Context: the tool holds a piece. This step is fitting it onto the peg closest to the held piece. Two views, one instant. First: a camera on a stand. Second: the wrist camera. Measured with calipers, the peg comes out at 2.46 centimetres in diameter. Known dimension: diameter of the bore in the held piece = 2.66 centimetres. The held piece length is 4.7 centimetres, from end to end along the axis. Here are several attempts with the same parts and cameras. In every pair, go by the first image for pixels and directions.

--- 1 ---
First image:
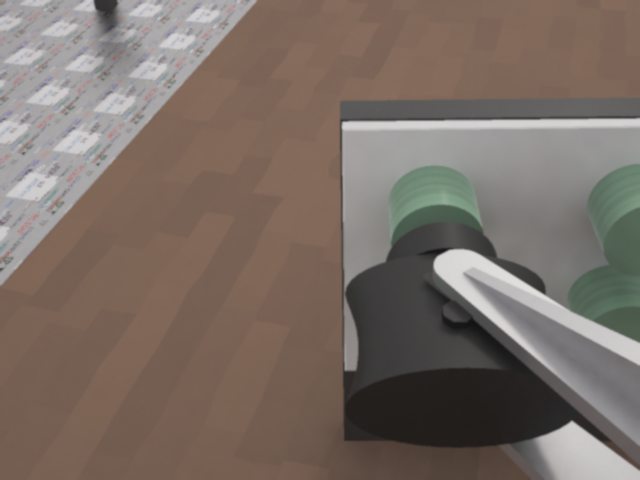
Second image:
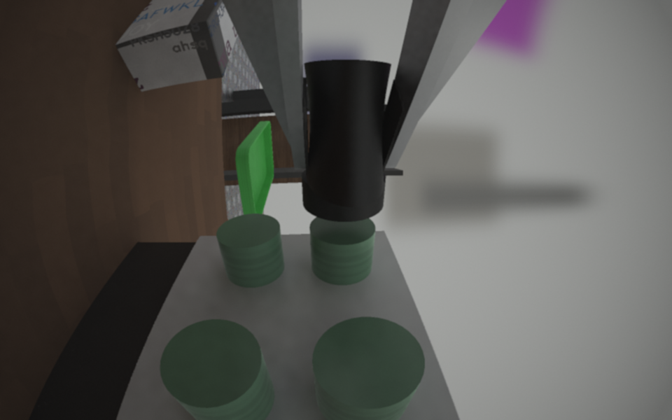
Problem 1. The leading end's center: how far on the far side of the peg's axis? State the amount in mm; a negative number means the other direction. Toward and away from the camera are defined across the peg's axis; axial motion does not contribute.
0.0
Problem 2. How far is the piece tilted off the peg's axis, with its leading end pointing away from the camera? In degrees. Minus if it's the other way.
0
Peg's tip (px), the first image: [437, 242]

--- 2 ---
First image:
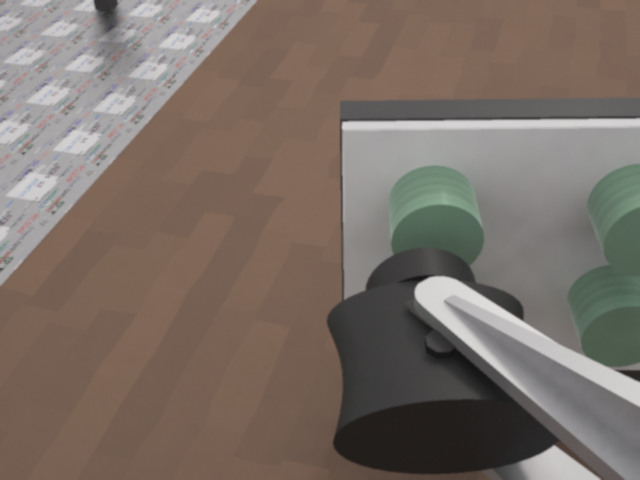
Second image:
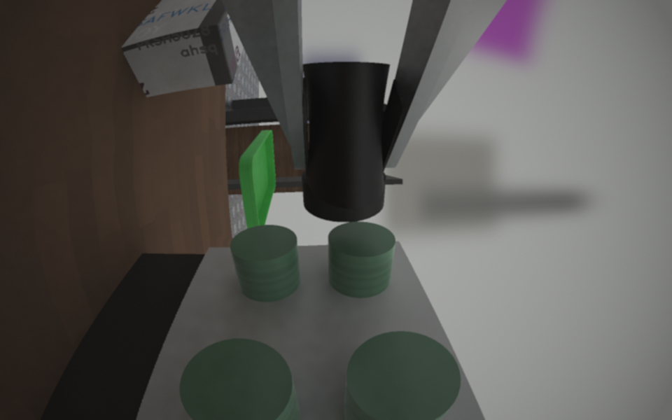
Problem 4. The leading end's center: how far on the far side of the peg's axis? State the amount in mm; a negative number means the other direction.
5.4
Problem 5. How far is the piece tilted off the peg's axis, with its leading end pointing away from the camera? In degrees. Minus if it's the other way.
-1
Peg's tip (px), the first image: [437, 242]

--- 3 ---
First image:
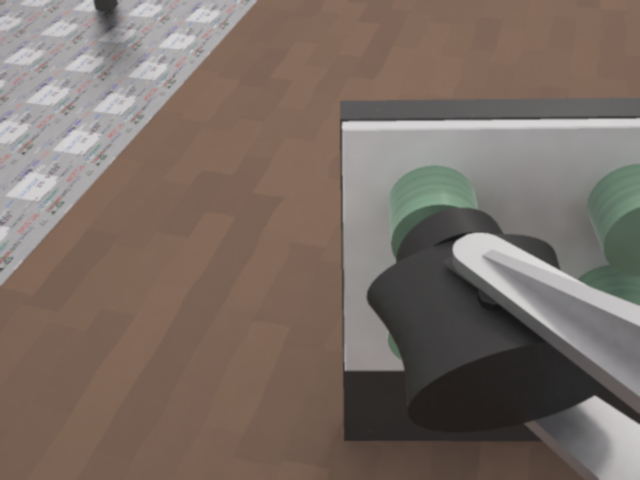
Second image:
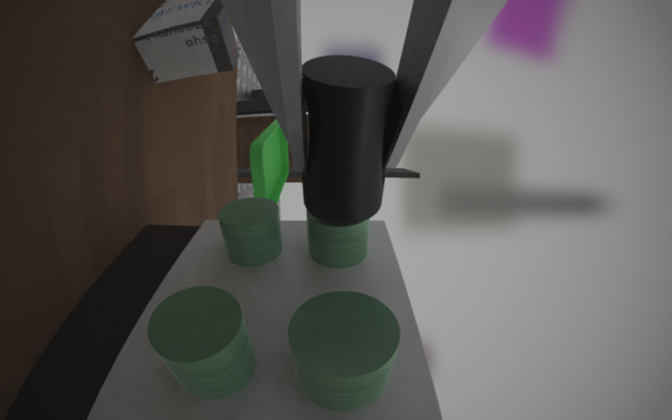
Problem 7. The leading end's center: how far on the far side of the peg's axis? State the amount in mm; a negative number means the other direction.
-1.0
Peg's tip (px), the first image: [437, 242]

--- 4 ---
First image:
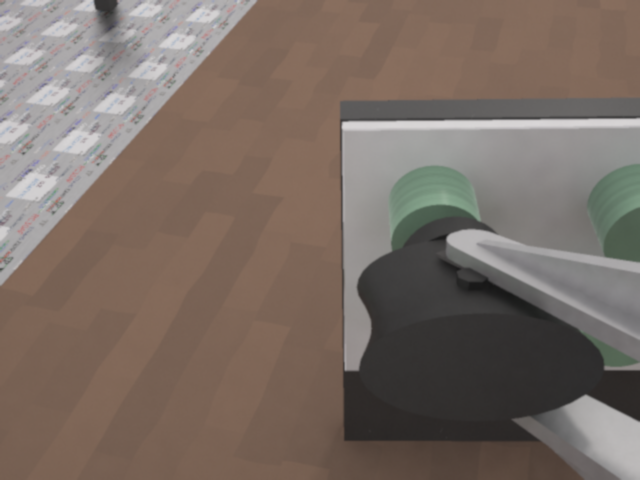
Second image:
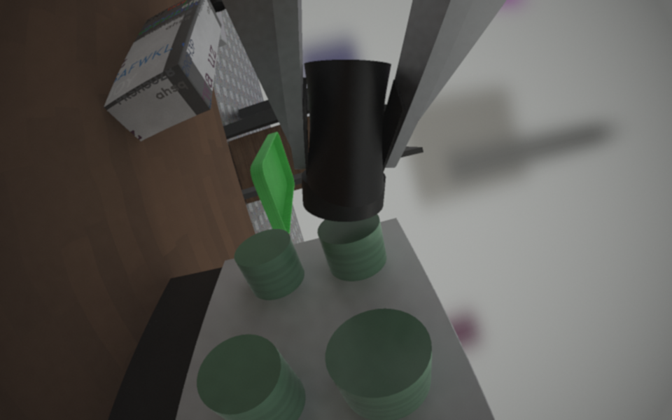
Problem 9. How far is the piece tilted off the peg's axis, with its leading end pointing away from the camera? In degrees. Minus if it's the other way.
14
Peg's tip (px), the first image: [437, 242]

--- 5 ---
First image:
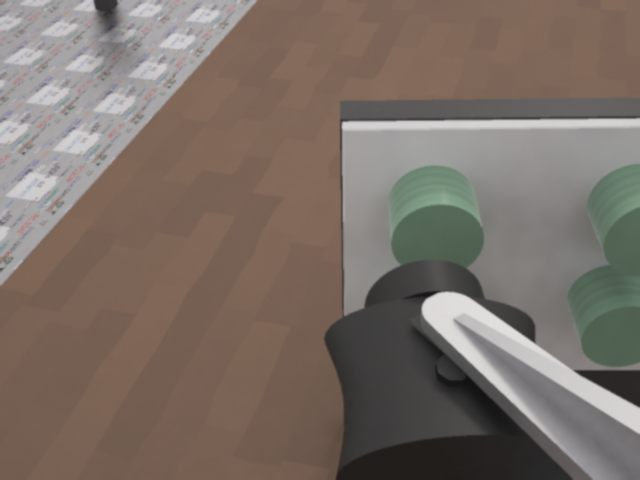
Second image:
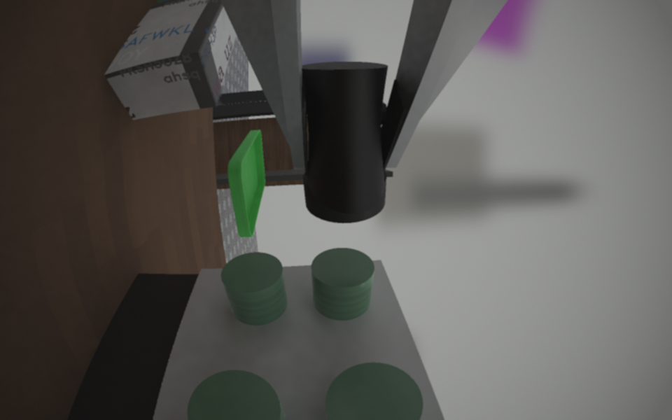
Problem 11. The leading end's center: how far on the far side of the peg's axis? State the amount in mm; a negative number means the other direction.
-2.1
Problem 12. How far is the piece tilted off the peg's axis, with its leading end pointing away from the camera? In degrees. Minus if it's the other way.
-4
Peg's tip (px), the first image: [437, 242]

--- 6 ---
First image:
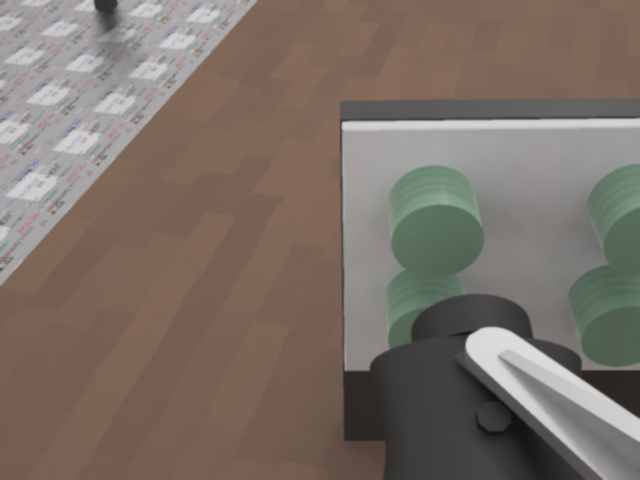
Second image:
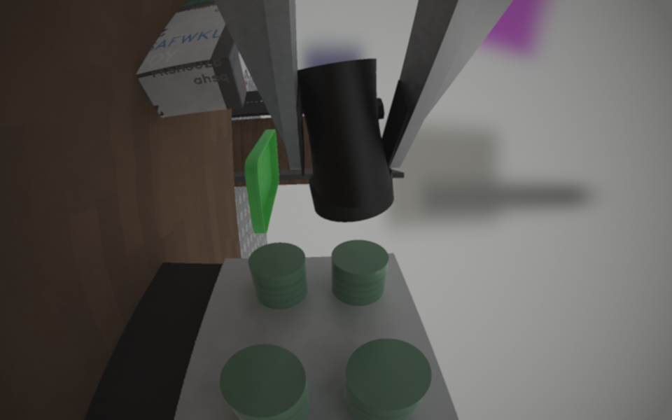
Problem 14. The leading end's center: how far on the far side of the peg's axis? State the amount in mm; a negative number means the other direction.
5.6
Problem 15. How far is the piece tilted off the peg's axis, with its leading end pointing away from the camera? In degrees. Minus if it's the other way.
-10
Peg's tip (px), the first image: [437, 242]
